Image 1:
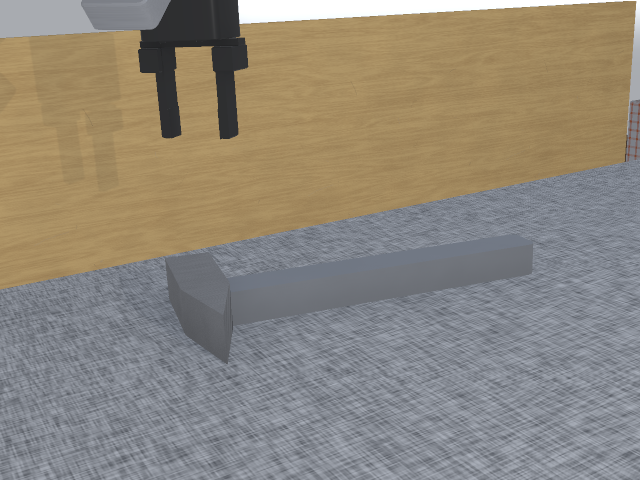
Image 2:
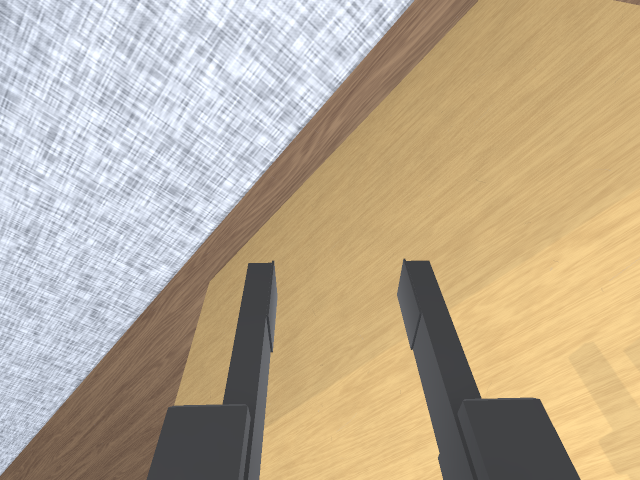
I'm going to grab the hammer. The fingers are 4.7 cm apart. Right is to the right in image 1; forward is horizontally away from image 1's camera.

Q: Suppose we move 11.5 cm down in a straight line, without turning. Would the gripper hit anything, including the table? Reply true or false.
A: true
